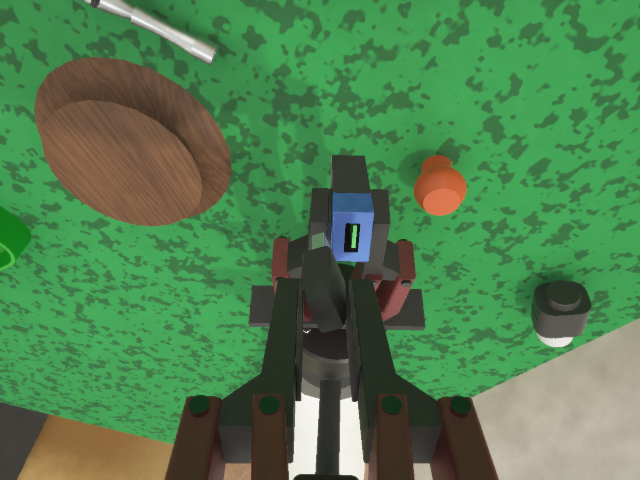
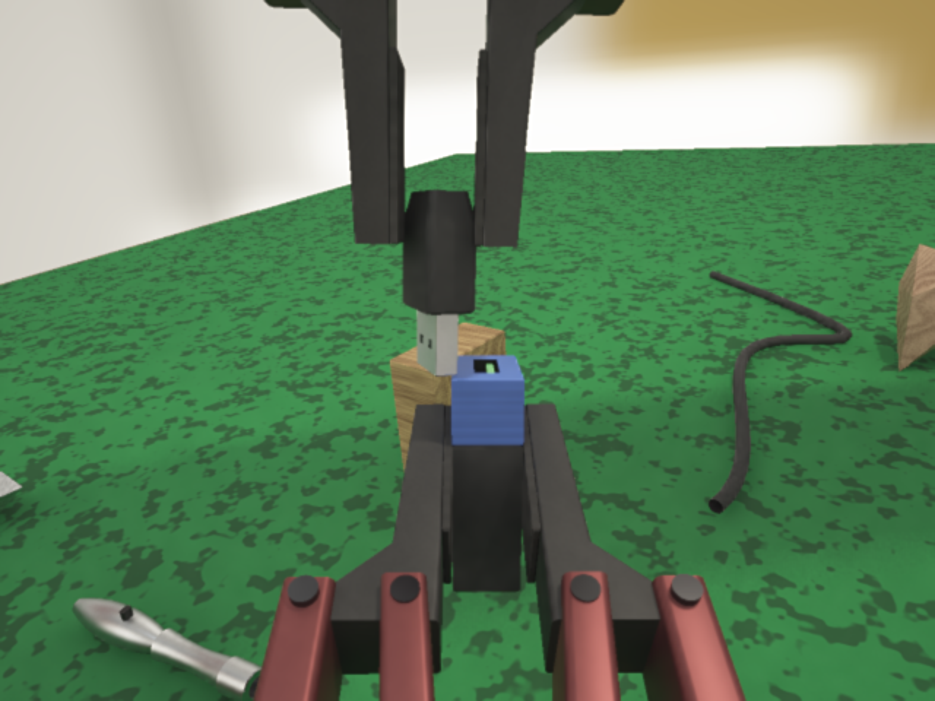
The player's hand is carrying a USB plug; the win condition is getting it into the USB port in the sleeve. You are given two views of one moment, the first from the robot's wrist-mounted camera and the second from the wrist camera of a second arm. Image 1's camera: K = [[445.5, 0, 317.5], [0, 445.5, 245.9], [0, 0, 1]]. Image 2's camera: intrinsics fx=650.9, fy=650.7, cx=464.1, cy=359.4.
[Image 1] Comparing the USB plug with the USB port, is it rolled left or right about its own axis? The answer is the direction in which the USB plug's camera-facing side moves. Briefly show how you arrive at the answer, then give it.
Across its tip, its midline runs from [317, 248] to [329, 244]
Matched to the USB port, that would run from [316, 246] to [329, 246]
So it's rolled about 21° left
Final answer: left
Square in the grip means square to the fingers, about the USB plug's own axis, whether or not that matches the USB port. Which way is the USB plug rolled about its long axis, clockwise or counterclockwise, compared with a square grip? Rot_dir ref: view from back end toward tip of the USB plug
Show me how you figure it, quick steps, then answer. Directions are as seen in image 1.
Across its tip, its midline runs from [317, 248] to [329, 244]
Square in the fingers, that would run from [316, 246] to [329, 246]
So it's rolled about 21° counterclockwise
Final answer: counterclockwise
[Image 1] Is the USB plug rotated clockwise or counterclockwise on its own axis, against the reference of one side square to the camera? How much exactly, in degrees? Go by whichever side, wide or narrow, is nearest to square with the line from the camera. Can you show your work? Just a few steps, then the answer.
Across its tip, its midline runs from [317, 248] to [329, 244]
Square to the camera, that would run from [316, 246] to [329, 246]
So it's rolled about 18° counterclockwise
Final answer: 18° counterclockwise
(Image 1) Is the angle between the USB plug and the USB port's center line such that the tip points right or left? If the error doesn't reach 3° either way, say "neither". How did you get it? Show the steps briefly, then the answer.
Tip at [323, 246]
30 mm back along its center line: [325, 306]
If it were straight, that would be at [323, 306]
The difference has a component of 2.2 px right
At about 3.34 px/mm, that's 2.2 / 3.34 = 0.7 mm
Its back end leans asin(0.7 / 30) = 1° that way, so its tip points left
Final answer: neither
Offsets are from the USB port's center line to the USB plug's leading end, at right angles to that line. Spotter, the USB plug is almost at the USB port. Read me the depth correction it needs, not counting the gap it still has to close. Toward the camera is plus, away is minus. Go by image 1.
+2.9 mm
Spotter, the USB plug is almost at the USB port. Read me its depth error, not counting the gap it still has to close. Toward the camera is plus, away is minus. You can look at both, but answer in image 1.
-2.9 mm
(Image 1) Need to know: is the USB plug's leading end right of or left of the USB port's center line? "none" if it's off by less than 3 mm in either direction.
left
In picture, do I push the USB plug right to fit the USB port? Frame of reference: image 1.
Yes
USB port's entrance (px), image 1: [351, 238]
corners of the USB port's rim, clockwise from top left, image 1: [345, 223], [360, 223], [357, 252], [343, 252]
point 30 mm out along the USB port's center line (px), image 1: [356, 297]
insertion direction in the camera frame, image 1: [0.01, -0.60, 0.80]
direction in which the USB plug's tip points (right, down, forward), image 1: [-0.01, -0.60, 0.80]
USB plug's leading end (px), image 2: [436, 369]
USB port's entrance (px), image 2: [485, 365]
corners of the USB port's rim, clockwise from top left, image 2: [472, 359], [496, 359], [500, 373], [474, 373]
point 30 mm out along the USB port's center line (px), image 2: [486, 214]
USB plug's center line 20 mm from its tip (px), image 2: [437, 266]
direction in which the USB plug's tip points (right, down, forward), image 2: [-0.02, 0.98, 0.21]
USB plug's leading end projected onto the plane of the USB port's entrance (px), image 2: [436, 370]
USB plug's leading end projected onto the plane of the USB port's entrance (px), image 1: [323, 246]
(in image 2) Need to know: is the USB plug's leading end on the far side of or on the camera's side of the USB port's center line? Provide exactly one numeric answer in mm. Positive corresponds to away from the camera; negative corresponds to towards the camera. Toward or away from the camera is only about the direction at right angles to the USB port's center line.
-3.7
